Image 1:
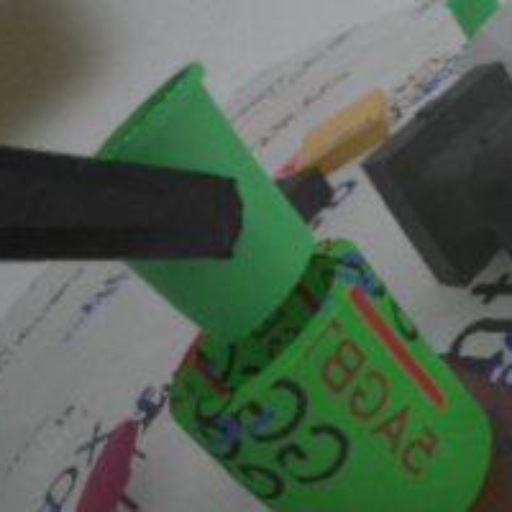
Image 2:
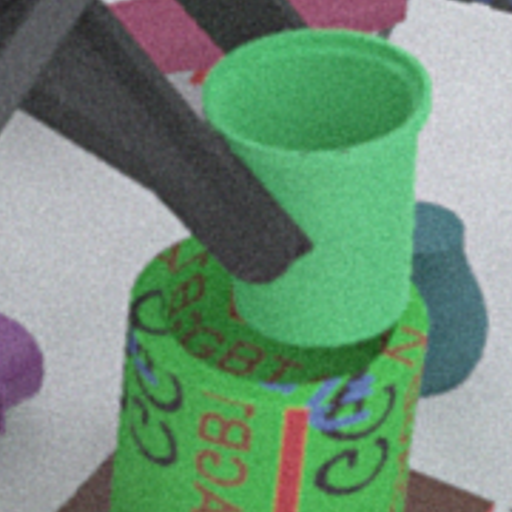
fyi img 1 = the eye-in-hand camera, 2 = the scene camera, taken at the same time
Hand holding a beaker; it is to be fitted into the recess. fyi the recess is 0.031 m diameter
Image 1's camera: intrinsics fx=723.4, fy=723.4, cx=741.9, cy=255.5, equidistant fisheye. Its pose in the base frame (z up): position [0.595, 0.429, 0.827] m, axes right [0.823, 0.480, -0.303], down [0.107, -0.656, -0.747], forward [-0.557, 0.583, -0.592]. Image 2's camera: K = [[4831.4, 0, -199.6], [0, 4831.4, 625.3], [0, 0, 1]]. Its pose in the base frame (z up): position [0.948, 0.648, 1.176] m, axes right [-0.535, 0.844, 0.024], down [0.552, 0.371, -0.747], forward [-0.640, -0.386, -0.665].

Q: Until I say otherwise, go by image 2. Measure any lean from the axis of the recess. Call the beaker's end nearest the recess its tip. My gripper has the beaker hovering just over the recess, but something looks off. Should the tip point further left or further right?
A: Further left.
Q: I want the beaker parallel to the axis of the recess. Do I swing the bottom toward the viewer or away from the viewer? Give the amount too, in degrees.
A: 1.4° away
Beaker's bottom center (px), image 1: (260, 284)
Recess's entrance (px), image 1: (256, 323)
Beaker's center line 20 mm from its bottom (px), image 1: (173, 190)
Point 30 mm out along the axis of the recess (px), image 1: (135, 161)
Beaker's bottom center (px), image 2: (321, 294)
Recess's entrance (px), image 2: (278, 311)
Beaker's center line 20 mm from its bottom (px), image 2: (318, 167)
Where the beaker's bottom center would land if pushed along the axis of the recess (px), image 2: (319, 313)
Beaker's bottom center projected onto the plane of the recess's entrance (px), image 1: (272, 298)
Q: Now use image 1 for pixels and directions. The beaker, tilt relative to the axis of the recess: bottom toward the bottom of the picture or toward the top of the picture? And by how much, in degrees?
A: 6.5° up
